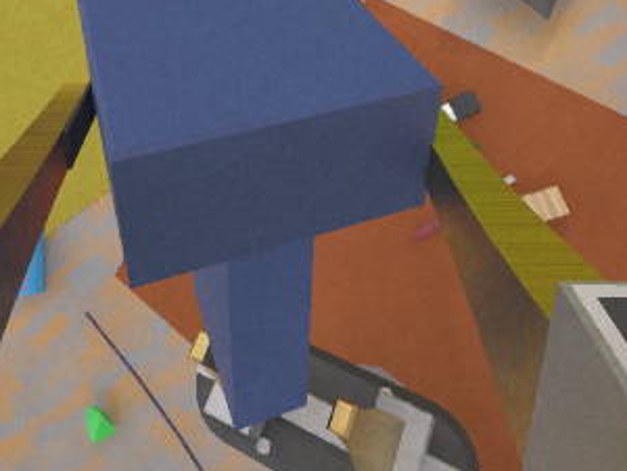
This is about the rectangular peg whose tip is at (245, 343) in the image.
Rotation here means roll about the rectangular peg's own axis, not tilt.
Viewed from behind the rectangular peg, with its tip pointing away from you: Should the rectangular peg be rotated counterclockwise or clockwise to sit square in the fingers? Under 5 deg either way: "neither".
Clockwise
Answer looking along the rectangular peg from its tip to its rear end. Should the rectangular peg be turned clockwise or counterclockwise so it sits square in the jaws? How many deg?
Counterclockwise, 18 deg
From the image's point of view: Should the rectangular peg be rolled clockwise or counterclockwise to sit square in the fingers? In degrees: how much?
Clockwise, 18 deg
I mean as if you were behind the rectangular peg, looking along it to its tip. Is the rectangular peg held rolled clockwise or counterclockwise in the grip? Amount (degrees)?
Counterclockwise, 18 deg
